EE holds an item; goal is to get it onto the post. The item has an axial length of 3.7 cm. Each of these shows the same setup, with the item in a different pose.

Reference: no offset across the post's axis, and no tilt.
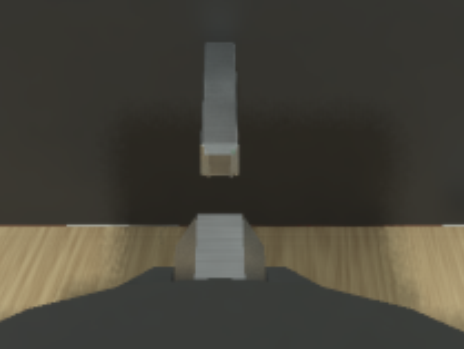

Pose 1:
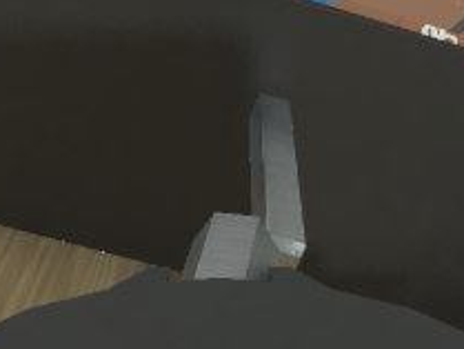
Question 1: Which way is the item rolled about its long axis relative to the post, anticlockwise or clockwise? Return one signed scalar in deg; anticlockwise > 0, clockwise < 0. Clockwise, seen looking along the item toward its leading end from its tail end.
18
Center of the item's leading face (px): [236, 245]
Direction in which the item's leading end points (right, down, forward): [0.17, -0.41, 0.89]

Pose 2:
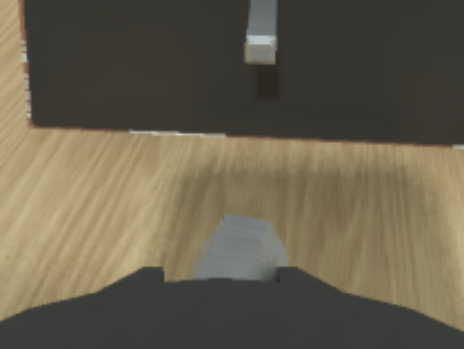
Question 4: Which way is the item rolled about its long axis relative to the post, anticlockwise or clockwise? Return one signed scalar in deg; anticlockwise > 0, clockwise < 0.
0
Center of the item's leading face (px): [246, 249]
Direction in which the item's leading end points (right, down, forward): [0.24, -0.33, 0.91]

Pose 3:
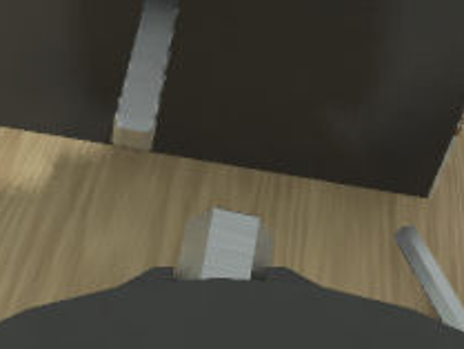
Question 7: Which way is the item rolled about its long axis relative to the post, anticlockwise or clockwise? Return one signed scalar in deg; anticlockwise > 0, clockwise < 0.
-1
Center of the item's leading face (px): [231, 228]
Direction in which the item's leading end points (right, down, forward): [0.16, -0.79, 0.59]

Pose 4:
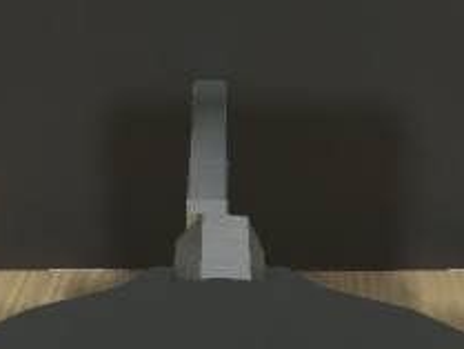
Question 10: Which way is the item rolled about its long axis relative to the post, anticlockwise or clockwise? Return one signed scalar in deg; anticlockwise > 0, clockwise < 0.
-8
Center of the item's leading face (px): [220, 245]
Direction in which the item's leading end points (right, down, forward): [0.00, -0.41, 0.91]

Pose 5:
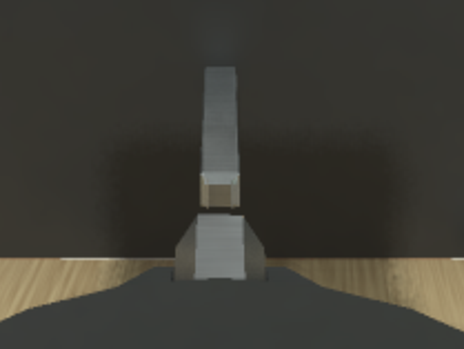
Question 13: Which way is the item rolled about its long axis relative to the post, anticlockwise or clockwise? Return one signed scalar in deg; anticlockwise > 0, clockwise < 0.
0
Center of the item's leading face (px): [219, 246]
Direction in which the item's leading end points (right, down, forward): [0.00, -0.38, 0.93]

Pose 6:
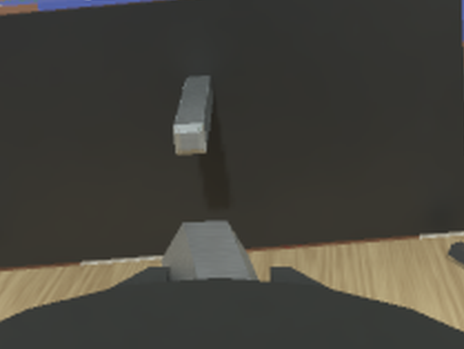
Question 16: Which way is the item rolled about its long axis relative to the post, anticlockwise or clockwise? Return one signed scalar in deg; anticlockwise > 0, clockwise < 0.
-6
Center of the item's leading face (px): [204, 257]
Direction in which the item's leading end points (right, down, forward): [-0.13, -0.17, 0.98]
